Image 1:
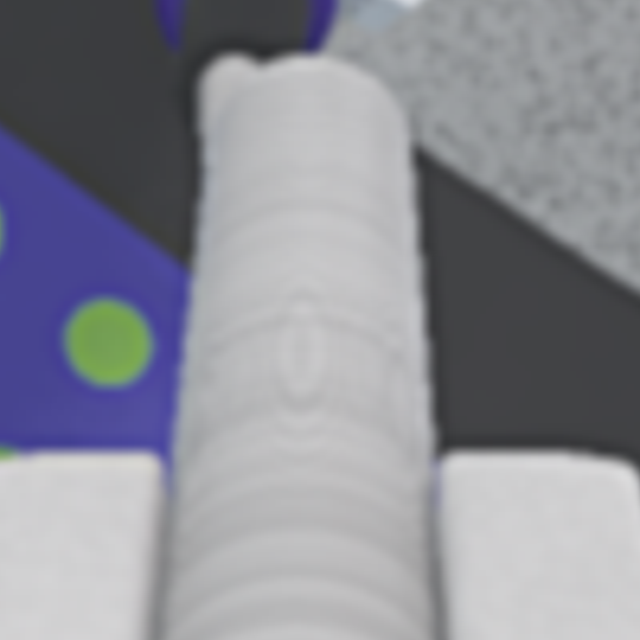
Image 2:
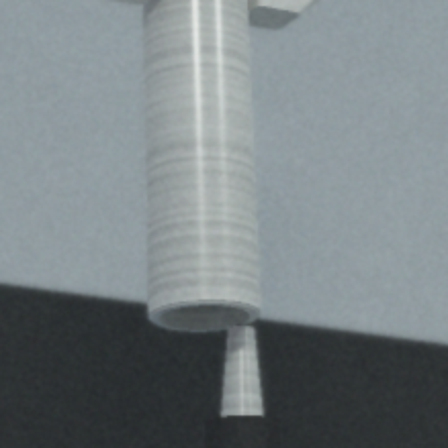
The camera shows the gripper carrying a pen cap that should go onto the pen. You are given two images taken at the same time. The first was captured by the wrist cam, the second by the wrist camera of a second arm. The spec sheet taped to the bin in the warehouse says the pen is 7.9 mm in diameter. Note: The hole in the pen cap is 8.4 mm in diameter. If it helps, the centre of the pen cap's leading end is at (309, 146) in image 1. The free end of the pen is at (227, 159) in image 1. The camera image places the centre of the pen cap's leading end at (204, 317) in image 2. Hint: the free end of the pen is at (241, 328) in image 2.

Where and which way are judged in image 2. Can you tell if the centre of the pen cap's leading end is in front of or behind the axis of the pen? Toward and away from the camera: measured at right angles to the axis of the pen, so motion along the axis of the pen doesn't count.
in front

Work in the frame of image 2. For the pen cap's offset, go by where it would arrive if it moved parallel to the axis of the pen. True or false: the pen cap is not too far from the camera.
True

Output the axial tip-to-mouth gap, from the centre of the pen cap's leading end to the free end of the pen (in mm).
0.3

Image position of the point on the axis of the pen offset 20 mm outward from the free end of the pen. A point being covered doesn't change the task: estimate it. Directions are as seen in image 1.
(200, 365)

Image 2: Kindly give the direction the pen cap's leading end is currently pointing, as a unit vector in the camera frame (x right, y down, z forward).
[0.04, 0.92, -0.39]

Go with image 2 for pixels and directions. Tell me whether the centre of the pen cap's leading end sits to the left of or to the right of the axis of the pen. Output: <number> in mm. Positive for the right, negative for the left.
-3.3

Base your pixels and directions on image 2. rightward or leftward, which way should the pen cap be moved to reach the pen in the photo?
rightward

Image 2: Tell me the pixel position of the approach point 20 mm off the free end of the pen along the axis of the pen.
(239, 124)

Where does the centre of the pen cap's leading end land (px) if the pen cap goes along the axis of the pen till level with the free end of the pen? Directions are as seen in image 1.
(309, 143)

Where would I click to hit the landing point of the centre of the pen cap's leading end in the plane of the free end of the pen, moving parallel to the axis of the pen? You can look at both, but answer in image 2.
(204, 321)

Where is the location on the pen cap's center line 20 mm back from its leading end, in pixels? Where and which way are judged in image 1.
(305, 366)

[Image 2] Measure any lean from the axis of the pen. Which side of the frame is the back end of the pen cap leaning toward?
Left

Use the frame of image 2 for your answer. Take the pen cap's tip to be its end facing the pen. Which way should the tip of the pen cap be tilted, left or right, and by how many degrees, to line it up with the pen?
Left, 2 degrees

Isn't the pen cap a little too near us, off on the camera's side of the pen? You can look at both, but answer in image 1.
Yes

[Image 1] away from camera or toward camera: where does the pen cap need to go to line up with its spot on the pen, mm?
away from camera, 1.4 mm

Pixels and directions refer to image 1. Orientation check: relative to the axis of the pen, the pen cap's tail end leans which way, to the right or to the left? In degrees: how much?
1 degree right
